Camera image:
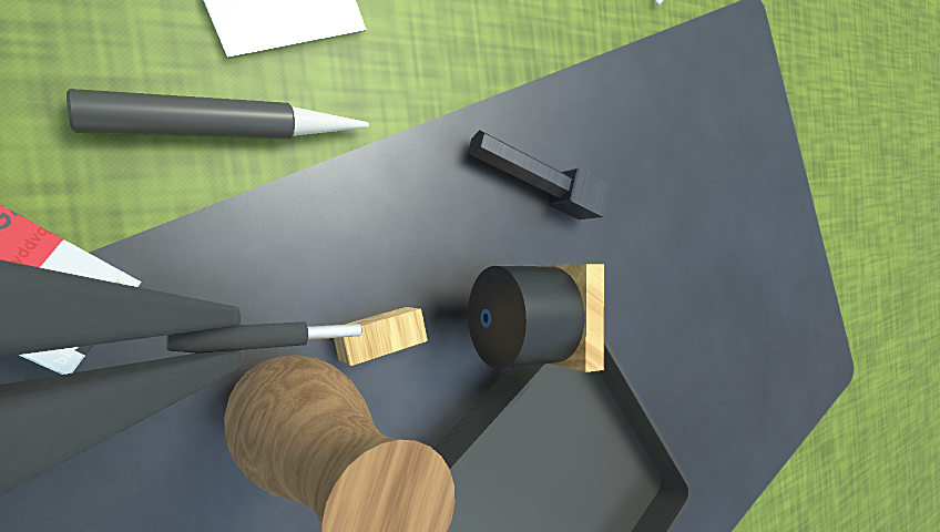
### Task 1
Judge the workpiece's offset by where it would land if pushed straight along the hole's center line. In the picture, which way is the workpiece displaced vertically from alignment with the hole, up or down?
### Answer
Down
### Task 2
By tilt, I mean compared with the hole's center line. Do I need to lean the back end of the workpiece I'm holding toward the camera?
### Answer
No.
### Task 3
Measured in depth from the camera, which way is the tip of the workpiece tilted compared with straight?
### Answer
Away from the camera
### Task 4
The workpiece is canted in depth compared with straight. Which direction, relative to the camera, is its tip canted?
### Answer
Away from the camera
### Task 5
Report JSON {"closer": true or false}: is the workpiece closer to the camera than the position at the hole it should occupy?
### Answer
{"closer": true}
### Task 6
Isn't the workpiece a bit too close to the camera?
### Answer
Yes
